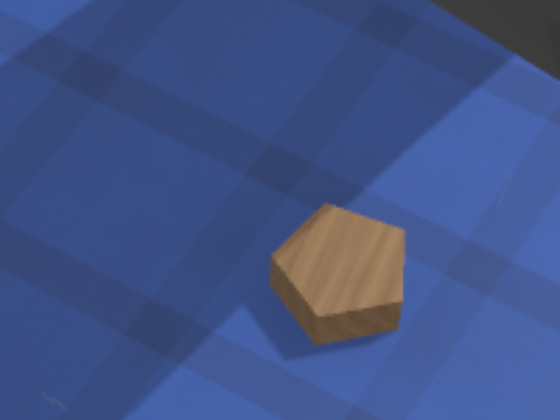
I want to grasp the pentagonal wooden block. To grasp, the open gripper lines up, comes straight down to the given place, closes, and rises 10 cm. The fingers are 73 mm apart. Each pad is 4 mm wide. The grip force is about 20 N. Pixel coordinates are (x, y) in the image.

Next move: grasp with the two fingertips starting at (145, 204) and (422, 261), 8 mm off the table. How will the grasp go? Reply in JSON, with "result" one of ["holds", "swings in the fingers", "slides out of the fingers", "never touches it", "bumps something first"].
{"result": "holds"}
